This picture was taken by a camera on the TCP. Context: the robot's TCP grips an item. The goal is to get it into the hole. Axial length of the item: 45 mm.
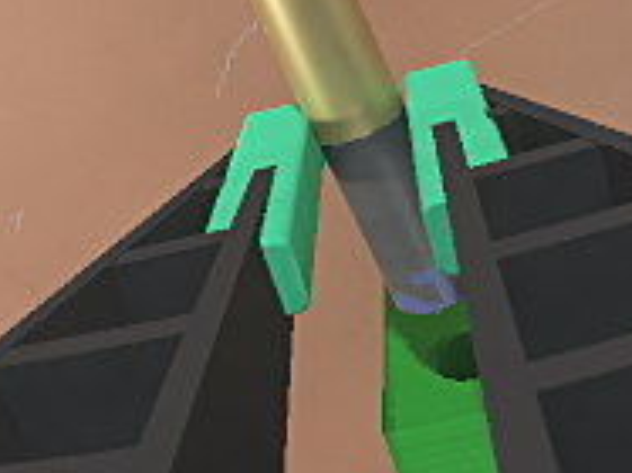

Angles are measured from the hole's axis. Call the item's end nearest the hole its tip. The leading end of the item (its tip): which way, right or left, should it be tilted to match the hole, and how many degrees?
Left, 8°

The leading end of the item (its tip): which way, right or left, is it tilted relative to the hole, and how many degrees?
Right, 8°

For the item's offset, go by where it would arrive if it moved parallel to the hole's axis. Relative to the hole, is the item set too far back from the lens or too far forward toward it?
Too far forward toward the lens, 3.9 mm.

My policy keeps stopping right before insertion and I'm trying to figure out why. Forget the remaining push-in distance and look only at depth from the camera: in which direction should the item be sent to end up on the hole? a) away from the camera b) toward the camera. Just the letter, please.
a

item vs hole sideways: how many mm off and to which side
2.3 mm, left

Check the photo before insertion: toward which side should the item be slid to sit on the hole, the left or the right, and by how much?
The right, 2.3 mm
